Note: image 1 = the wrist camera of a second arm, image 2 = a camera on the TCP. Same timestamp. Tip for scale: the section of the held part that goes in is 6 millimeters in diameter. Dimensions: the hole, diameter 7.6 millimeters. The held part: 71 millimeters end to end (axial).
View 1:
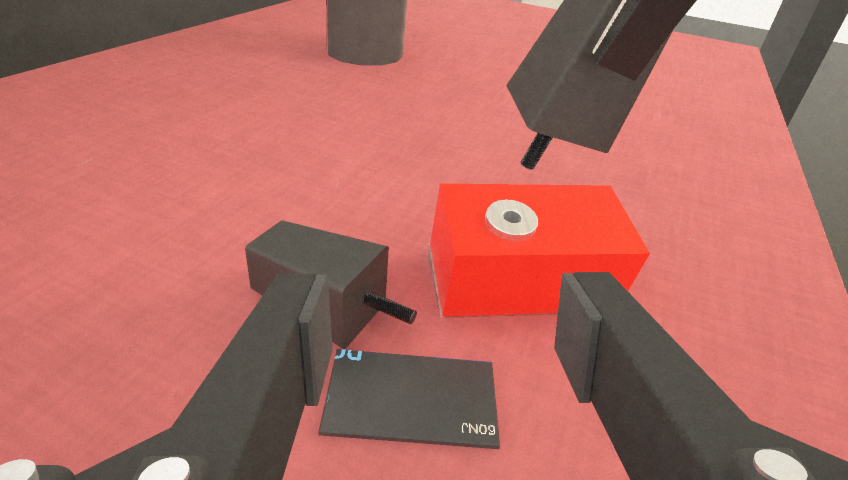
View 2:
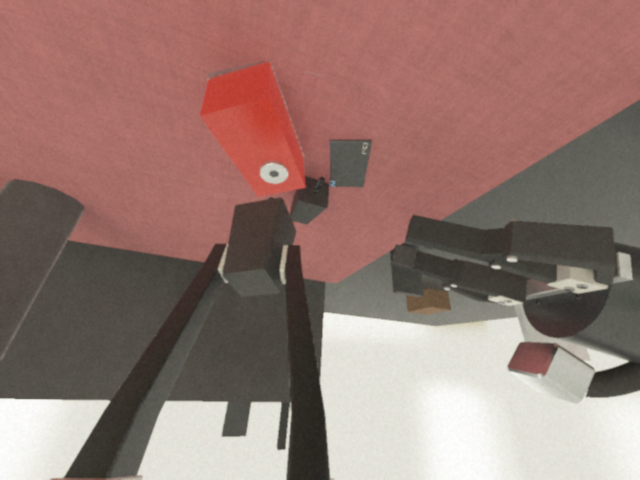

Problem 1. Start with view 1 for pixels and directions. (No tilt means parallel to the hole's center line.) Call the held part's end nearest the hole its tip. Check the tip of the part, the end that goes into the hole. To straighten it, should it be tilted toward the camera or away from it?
Away from it

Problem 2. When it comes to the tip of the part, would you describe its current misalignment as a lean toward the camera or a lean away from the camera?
Toward

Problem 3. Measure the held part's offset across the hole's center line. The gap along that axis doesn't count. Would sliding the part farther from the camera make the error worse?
Yes

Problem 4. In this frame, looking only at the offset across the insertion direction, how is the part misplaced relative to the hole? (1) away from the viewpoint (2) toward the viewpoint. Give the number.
1

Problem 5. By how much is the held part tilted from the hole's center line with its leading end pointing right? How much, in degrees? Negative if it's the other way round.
-13

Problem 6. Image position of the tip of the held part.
[527, 165]

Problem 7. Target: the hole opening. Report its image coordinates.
[512, 216]

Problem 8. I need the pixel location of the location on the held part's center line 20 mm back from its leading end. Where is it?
[553, 120]

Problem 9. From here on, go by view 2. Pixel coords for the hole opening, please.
[274, 174]

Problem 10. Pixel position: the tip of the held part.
[271, 200]

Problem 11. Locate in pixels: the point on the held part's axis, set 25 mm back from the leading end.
[266, 223]

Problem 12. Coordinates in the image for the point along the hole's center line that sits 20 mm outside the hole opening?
[273, 194]

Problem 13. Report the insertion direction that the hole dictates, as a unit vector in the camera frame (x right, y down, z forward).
[-0.08, -0.89, 0.46]

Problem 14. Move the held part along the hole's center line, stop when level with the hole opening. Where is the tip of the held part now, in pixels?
[272, 174]

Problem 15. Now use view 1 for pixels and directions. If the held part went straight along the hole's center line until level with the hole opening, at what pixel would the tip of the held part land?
[512, 214]

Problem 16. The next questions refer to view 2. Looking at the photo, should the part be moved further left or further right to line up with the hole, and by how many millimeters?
Further right, 1 mm

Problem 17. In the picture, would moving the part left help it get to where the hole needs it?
No
